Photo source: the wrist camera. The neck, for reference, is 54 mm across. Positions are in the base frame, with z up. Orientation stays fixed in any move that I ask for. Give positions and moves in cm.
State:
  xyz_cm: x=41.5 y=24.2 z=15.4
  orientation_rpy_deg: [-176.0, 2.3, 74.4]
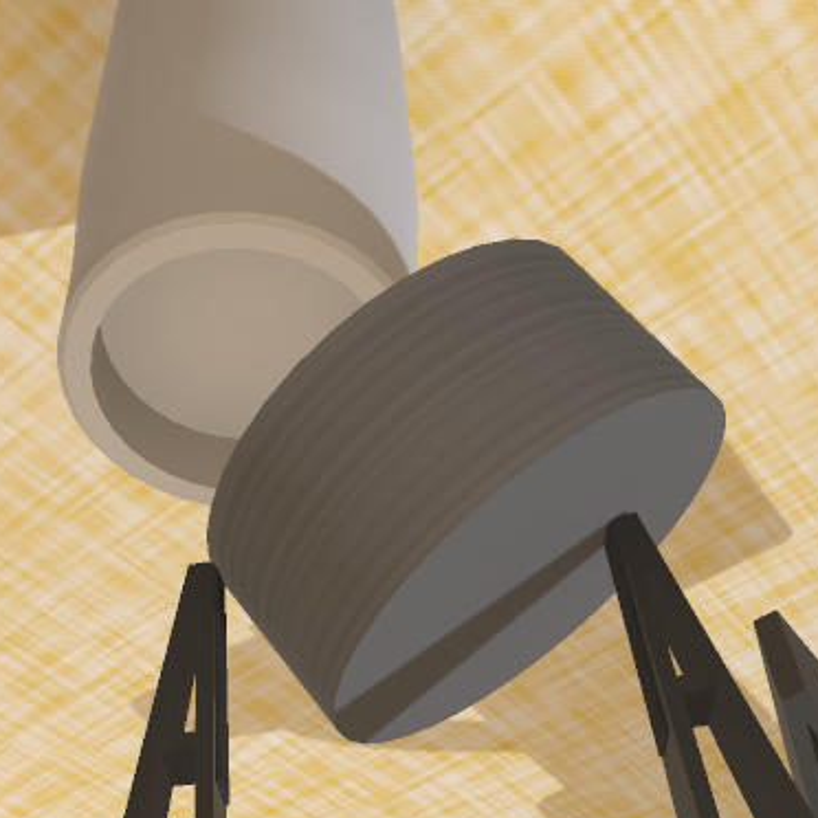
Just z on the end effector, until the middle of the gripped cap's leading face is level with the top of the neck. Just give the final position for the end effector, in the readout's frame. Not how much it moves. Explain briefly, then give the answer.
Now at x=41.5 y=24.2 z=15.4
Move by x=0.0 y=0.0 z=-2.8
x: 41.5 + 0.0 = 41.5
y: 24.2 + 0.0 = 24.2
z: 15.4 - 2.8 = 12.6
=> x=41.5 y=24.2 z=12.6

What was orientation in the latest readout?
[-176.0, 2.3, 74.4]
